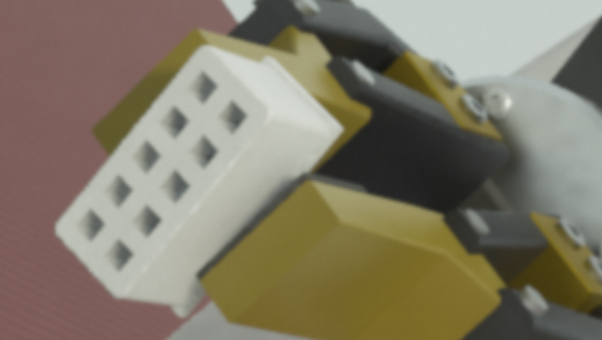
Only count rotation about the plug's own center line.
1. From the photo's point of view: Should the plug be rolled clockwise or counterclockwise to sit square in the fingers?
clockwise

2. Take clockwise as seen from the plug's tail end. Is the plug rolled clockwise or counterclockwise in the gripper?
clockwise

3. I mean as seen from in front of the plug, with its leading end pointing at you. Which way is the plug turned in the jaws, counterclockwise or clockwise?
counterclockwise

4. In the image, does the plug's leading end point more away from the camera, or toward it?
toward

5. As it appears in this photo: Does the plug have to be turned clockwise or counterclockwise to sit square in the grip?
clockwise
